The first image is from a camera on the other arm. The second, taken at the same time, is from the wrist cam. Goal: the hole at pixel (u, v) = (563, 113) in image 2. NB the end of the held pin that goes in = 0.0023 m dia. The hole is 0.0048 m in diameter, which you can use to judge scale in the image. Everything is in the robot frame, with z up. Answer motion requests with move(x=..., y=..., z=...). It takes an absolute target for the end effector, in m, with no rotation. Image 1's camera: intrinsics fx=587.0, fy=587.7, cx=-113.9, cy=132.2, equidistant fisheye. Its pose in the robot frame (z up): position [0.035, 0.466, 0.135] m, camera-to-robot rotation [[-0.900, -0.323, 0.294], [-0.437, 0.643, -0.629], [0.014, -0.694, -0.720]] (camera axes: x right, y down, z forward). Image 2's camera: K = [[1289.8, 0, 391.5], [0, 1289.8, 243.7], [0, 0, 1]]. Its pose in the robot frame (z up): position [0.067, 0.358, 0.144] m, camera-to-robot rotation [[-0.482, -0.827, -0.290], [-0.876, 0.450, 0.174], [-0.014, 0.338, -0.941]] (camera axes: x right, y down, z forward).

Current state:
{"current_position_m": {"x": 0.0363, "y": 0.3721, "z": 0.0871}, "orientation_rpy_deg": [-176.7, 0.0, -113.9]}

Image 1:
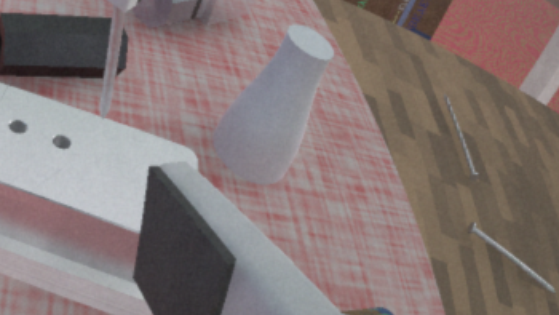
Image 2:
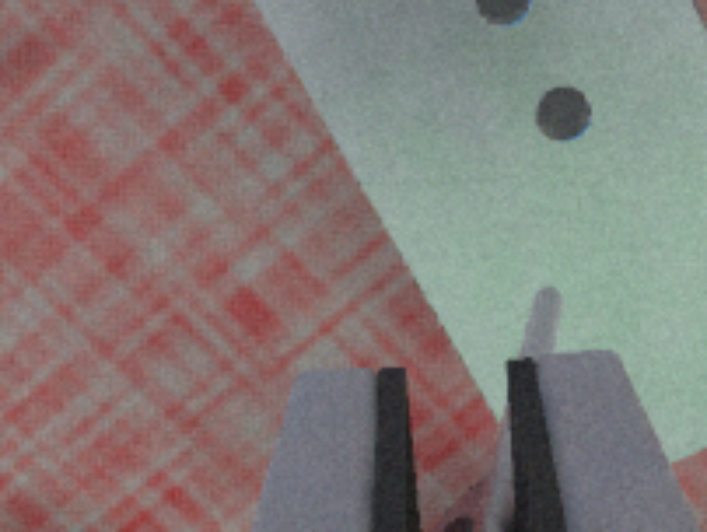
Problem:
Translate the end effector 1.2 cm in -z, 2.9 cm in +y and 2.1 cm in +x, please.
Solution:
move(x=0.0573, y=0.4011, z=0.0751)
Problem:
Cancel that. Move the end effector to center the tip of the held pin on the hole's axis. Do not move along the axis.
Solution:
move(x=0.0436, y=0.3654, z=0.0871)
